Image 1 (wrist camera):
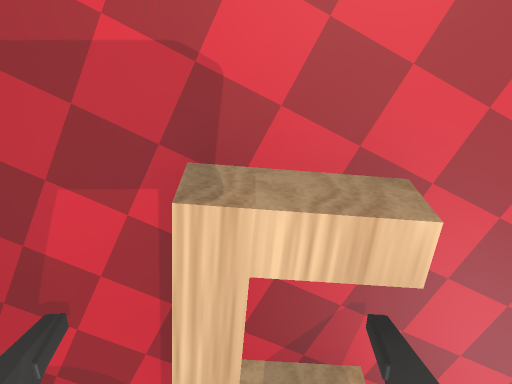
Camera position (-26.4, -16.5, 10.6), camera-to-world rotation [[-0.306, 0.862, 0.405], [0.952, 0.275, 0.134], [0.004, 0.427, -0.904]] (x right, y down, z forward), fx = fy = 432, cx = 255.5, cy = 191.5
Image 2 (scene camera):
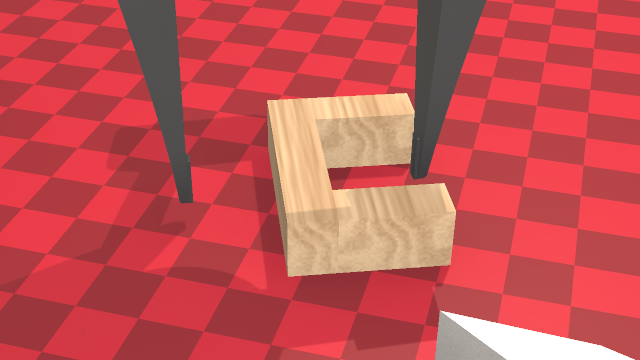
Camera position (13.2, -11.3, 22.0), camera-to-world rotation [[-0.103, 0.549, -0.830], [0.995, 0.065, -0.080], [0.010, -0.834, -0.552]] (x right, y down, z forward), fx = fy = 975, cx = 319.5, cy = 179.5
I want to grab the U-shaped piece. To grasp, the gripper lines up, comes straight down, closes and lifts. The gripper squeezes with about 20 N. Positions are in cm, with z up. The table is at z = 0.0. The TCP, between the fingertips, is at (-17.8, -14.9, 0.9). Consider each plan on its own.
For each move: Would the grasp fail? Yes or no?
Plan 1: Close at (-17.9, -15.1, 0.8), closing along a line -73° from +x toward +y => No
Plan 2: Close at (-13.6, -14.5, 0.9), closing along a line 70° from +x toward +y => Yes
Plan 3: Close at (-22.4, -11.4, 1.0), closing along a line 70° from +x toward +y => Yes
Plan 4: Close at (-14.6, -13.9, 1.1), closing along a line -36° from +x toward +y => No
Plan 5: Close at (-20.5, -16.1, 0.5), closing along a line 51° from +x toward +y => No
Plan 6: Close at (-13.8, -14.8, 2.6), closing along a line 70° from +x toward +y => Yes
